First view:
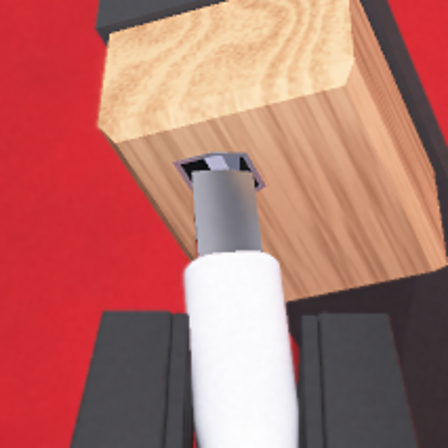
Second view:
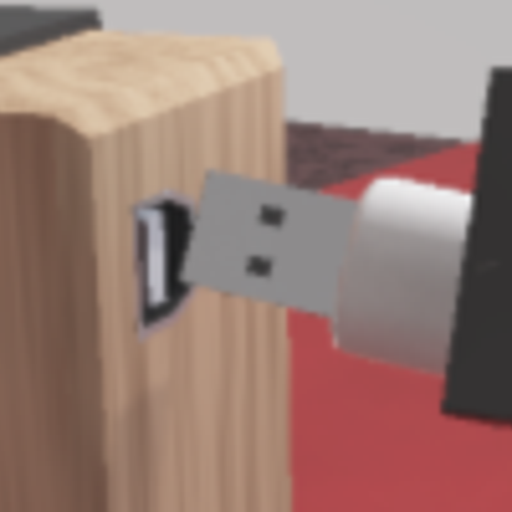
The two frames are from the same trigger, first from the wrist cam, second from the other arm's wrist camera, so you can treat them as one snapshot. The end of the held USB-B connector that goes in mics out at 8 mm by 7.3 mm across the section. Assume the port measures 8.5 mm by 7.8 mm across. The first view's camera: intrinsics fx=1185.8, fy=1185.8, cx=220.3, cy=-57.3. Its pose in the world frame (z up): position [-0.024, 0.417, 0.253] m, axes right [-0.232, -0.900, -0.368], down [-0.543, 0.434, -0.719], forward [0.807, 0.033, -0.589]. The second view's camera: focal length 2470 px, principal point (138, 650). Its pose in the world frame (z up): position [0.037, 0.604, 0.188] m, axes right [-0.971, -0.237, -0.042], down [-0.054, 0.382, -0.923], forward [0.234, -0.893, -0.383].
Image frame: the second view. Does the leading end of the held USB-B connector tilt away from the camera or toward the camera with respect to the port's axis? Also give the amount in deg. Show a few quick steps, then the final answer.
If it were straight, the held USB-B connector would be seen about 62° from end-on
It's seen about 68° from end-on
Its rear end leans 68 - 62 = 6° away from the camera, so its leading end points toward the camera
Final answer: toward, 6°
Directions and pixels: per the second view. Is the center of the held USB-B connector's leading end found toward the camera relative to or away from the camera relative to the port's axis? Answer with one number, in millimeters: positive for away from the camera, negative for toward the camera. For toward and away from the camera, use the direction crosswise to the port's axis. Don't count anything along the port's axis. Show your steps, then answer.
The second view: leading end at (209, 231), port at (165, 259)
The first view: leading end at (222, 186), port at (222, 177)
Let g be the gap along the axis, d the offset away from the second view's camera, and s the offset downward in the second view
s ≈ -2.3 mm
In the second view it looks 2.9 mm out along the axis: 0.88 g + 0.48 d = 2.9
In the first view it looks 0.1 mm across the axis (right is positive): 0.99 d + 0.13 s = 0.1
Solving: g = 3.1 mm, d = 0.4 mm
Final answer: 0.4
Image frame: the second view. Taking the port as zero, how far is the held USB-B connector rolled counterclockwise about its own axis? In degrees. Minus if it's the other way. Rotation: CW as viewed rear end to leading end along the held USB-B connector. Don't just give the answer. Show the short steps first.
Across its leading end, its midline runs from (196, 286) to (223, 176)
Matched to the port, that would run from (204, 285) to (215, 176)
So it's rolled about 21° clockwise
Final answer: -21
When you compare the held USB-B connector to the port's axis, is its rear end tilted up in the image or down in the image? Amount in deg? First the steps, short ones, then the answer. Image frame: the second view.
Leading end at (209, 231)
10 mm back along its center line: (339, 261)
If it were straight, that would be at (337, 242)
The difference has a component of 18.4 px down in the image
At about 14.57 px/mm, that's 18.4 / 14.57 = 1.3 mm
Its rear end leans asin(1.3 / 10) = 7° that way, so its leading end points up in the image
Final answer: down, 7°
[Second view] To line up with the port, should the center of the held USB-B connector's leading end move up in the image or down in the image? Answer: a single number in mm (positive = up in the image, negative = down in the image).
-2.3
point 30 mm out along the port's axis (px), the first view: (216, 404)
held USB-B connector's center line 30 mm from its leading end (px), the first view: (247, 436)
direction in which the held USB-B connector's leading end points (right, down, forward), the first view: [-0.09, -0.72, 0.69]
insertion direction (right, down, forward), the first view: [0.02, -0.64, 0.77]
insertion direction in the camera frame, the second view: [-0.87, -0.16, 0.47]
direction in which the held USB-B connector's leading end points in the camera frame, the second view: [-0.89, -0.27, 0.36]
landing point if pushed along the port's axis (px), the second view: (171, 228)
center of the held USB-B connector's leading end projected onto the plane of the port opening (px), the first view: (223, 165)
